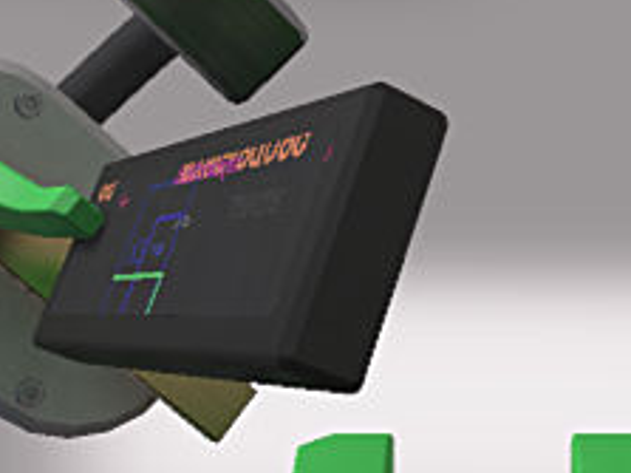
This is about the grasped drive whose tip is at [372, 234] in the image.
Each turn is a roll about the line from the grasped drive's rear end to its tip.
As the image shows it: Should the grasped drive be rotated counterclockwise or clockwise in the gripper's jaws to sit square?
clockwise

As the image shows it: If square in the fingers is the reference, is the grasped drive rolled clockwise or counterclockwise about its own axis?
counterclockwise

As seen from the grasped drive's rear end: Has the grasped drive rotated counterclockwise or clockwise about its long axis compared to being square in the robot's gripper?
clockwise
